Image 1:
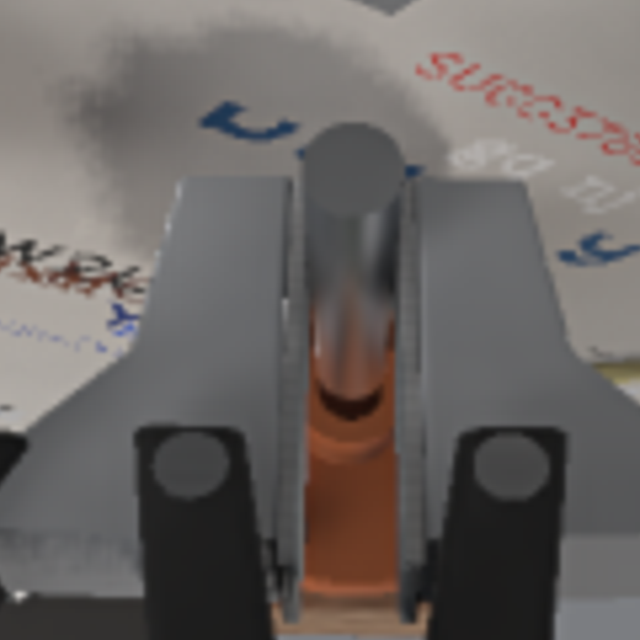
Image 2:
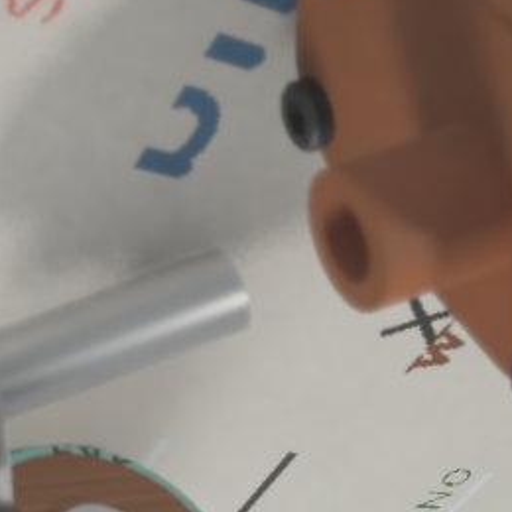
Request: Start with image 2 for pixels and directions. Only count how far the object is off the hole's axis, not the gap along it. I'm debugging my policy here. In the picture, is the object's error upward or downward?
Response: Downward
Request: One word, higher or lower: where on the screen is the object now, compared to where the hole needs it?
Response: lower
